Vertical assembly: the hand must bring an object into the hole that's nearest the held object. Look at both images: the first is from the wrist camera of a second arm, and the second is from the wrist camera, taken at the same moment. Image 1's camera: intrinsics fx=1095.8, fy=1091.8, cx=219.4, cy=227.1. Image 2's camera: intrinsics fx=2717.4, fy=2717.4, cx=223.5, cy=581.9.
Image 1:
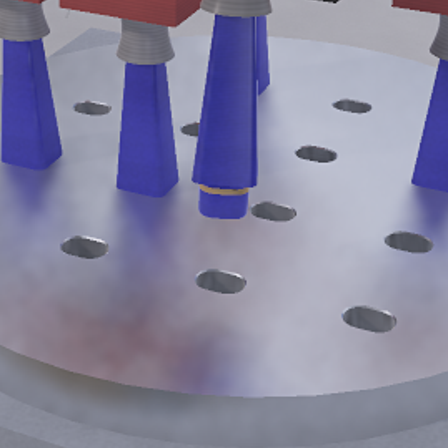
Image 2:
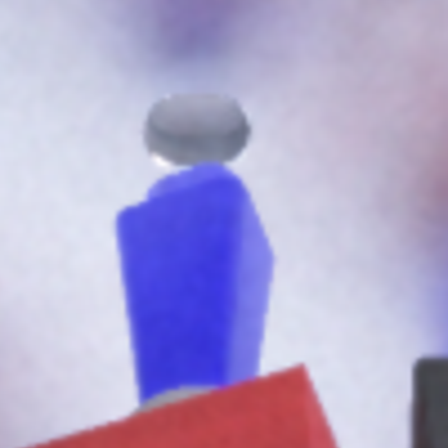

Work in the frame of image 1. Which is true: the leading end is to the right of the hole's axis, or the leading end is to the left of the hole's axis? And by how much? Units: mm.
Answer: 0.1 mm right
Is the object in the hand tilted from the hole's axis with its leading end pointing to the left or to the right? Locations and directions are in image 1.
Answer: left
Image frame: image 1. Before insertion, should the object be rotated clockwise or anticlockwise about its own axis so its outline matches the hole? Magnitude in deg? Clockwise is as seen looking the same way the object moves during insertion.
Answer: 20° clockwise
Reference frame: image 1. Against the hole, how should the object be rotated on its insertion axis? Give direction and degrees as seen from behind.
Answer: Clockwise 20°
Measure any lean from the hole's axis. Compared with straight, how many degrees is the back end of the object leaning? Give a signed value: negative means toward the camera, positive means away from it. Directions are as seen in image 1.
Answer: +6°
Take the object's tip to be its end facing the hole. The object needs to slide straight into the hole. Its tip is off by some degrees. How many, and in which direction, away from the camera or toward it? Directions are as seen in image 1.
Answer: 6 degrees, toward the camera.
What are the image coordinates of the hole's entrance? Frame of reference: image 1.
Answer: [220, 281]
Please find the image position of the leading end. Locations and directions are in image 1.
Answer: [222, 212]
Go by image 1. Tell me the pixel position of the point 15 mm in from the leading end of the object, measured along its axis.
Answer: [229, 113]
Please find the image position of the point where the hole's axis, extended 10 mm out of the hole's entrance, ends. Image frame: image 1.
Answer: [221, 224]
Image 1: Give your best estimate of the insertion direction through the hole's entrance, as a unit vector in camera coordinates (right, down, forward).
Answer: [-0.02, 0.85, 0.52]
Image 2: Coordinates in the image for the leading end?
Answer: [195, 198]
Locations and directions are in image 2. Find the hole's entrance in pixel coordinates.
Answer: [197, 132]
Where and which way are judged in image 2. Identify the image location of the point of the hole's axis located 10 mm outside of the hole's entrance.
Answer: [197, 187]
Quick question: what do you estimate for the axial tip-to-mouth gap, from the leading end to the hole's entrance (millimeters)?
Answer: 12.2
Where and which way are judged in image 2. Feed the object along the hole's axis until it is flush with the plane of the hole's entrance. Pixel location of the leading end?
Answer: [195, 130]
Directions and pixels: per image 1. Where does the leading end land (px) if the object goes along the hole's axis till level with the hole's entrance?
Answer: [221, 281]
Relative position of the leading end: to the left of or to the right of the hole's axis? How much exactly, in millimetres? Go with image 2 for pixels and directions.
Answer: 0.2 mm left
